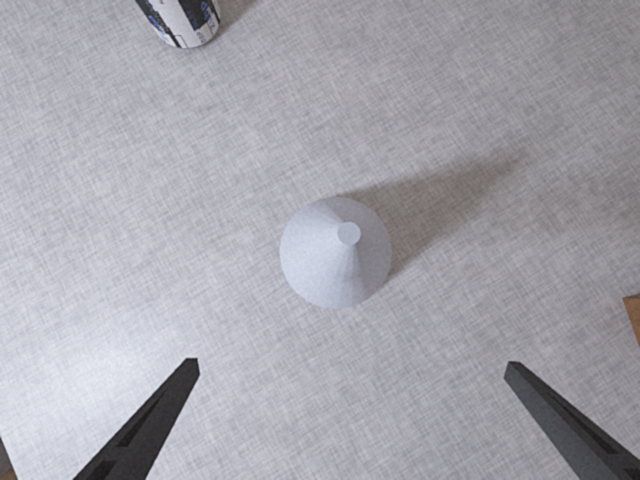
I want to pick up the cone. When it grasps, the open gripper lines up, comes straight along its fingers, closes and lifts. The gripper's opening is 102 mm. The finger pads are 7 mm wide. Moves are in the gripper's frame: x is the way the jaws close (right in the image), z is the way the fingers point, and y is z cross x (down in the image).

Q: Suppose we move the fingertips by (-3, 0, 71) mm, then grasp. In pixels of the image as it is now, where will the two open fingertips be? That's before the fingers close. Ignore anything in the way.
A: (247, 273) and (420, 275)

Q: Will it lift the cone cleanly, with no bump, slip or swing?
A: No.
